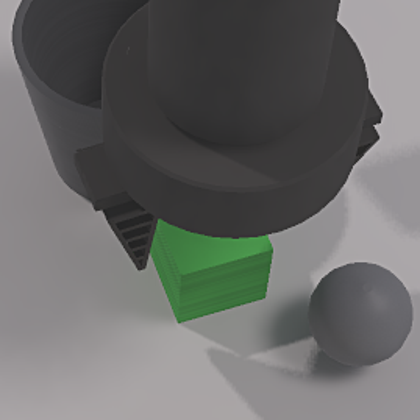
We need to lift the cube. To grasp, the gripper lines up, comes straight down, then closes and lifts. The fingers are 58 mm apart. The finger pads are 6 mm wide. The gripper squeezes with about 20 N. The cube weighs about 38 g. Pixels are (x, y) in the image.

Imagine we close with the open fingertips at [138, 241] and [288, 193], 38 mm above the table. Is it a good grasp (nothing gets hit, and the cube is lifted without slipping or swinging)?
No
